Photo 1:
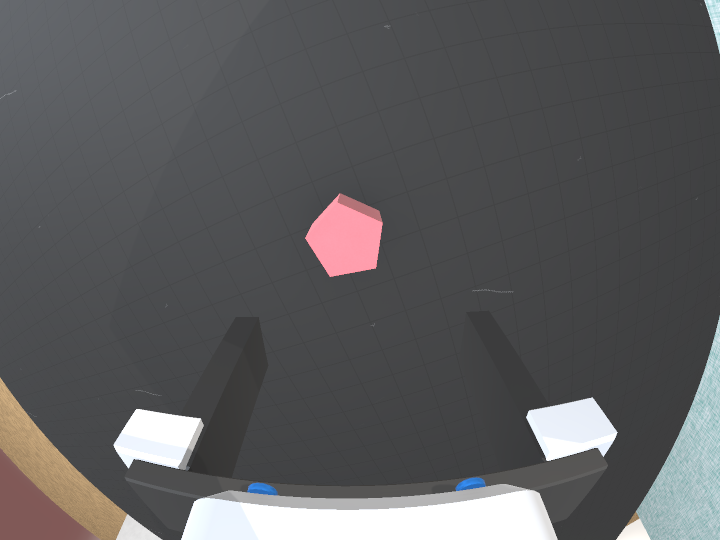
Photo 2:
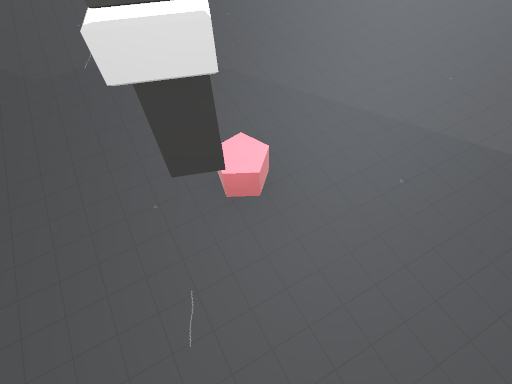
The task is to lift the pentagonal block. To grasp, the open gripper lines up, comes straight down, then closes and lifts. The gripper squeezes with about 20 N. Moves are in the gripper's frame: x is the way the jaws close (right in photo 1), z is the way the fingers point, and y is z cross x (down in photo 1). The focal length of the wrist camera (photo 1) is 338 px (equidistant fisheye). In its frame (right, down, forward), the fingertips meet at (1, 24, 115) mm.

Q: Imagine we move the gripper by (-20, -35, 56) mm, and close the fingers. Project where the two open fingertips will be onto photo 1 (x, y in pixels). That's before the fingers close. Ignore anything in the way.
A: (243, 210) and (391, 203)

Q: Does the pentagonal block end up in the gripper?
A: Yes.
